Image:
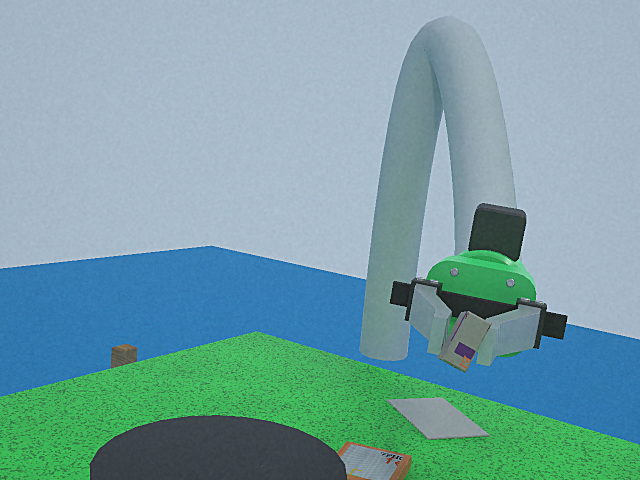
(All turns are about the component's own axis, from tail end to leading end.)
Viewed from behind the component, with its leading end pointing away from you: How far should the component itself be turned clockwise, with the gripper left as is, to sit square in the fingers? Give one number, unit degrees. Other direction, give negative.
+17
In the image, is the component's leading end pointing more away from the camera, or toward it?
Toward
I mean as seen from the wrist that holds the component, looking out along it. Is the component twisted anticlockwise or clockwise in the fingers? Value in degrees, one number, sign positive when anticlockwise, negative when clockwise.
+17
